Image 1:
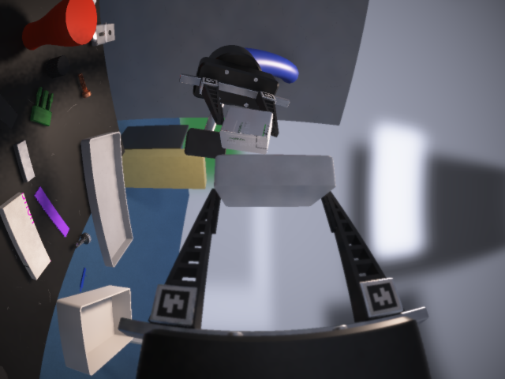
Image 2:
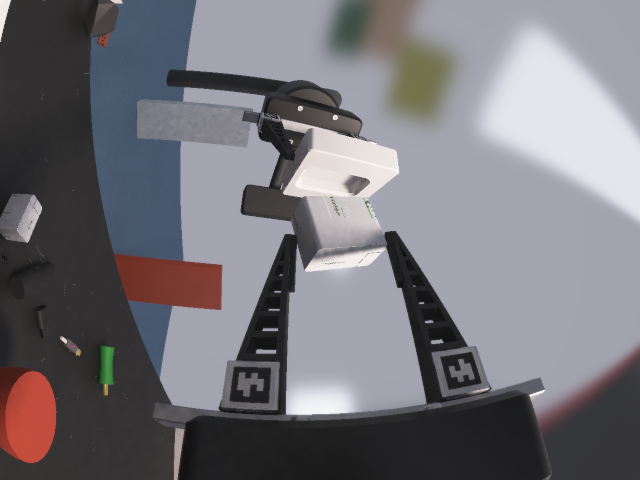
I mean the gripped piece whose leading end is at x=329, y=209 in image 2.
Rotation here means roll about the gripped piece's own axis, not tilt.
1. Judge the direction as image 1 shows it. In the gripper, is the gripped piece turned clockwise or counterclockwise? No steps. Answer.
Counterclockwise
